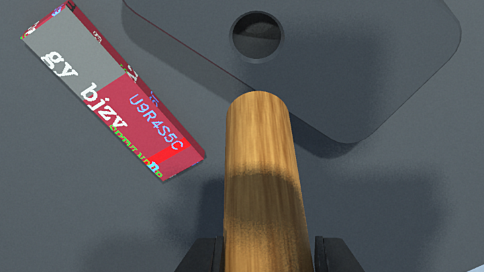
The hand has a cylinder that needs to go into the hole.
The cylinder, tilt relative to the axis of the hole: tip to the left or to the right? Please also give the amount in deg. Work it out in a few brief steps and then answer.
Tip at (257, 119)
30 mm back along its center line: (263, 206)
If it were straight, that would be at (261, 212)
The difference has a component of 2.6 px to the right
At about 5.68 px/mm, that's 2.6 / 5.68 = 0.5 mm
Its back end leans asin(0.5 / 30) = 1° that way, so its tip points to the left
Final answer: left, 1°

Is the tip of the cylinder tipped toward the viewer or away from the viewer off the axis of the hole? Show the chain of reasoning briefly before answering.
If it were straight, the cylinder would be seen about 33° from end-on
It's seen about 30° from end-on
Its back end leans 33 - 30 = 3° toward the viewer, so its tip points away from the viewer
Final answer: away

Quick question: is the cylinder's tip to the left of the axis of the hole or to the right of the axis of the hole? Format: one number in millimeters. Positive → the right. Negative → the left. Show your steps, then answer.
Tip at (257, 119), hole at (256, 38)
Gap along the axis ≈ 63.8 mm
Pushed straight in, it lands at (253, 7)
Its miss has a component of 2.2 px to the left
Scale that way ≈ 3.16 px/mm
Offset = 2.2 / 3.16 = 0.7 mm
Final answer: -0.7

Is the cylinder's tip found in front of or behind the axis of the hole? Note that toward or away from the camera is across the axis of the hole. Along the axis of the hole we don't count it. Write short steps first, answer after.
Tip at (257, 119), hole at (256, 38)
Gap along the axis ≈ 63.8 mm
Pushed straight in, it lands at (253, 7)
Its miss has a component of 30.9 px toward the viewer
Scale that way ≈ 3.05 px/mm
Offset = 30.9 / 3.05 = 10.1 mm
Final answer: in front
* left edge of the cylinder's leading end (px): (226, 121)
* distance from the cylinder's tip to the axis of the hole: 10.1 mm
